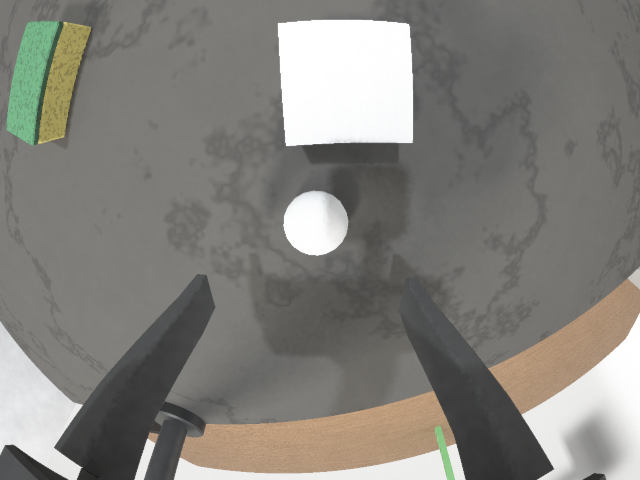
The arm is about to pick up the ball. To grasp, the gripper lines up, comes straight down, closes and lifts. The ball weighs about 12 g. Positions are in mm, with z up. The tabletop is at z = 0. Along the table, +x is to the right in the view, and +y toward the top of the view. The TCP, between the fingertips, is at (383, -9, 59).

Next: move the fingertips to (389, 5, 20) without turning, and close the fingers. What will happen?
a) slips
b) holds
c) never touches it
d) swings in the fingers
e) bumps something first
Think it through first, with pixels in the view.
Open fingertips: (241, 227) and (397, 229)
Their height above the table: 20 mm
Way in: clear.
The fingers overlap it by 14 mm from their tips.
Width at the pads: 32 mm
Once gripped, the pads press on it about 10° from head-on.
Weight: about 12 g
Center of mass: (315, 223), 2 mm horizontally from the middle of where it's gripped
The pads can hold that.
Answer: b
